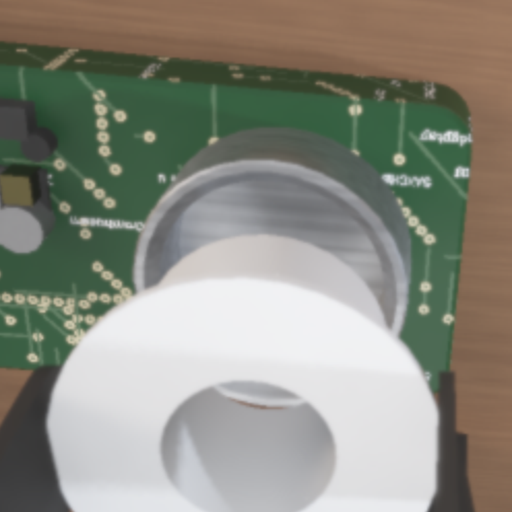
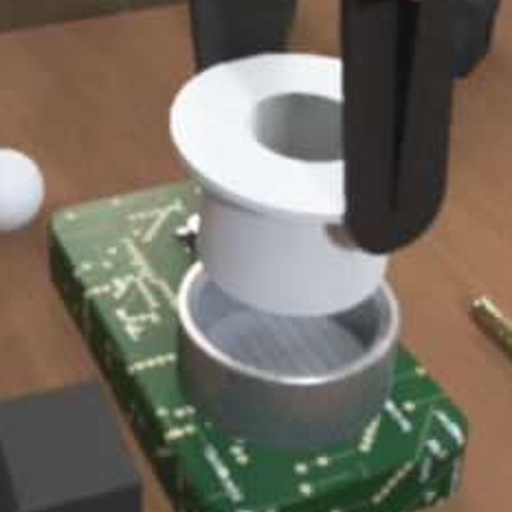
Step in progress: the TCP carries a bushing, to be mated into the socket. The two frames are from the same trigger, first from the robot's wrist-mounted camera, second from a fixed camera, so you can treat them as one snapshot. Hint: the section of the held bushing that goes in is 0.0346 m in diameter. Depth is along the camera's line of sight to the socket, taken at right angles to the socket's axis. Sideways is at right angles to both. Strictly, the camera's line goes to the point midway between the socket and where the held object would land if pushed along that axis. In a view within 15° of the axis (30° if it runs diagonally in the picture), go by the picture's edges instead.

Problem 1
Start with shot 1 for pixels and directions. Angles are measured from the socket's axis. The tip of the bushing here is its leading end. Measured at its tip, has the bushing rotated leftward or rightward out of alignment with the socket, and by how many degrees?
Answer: Leftward, 4°
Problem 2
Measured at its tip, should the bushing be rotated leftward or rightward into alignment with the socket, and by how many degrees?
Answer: Rightward, 4°
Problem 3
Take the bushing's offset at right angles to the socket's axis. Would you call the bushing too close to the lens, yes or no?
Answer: No
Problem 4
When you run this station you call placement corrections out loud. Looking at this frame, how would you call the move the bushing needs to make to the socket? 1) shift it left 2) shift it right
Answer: 1
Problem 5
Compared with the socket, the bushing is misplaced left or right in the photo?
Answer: Right
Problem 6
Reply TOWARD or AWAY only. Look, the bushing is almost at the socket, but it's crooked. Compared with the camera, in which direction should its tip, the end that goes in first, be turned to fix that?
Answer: TOWARD
